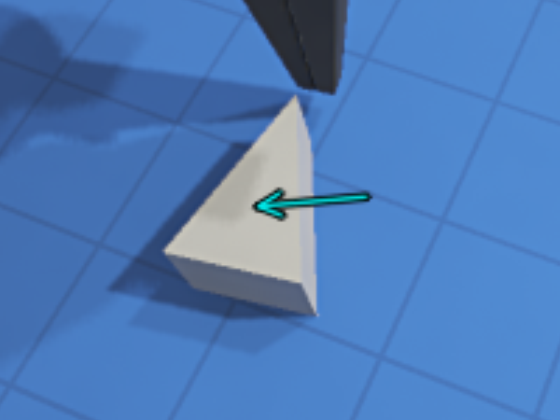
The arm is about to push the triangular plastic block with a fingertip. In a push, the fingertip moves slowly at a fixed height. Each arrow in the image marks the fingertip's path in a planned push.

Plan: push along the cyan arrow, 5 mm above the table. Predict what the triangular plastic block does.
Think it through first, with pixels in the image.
The push goes from (366, 196) to (258, 206).
In the image, it goes mostly left.
The center of mass is at (265, 227). Projected to the push's height, it's at (271, 239).
The push's line passes above the center of mass.
Pushing left, above the center of mass, turns it counterclockwise.
Answer: It slides, and turns counterclockwise by about 50° (seen from above).
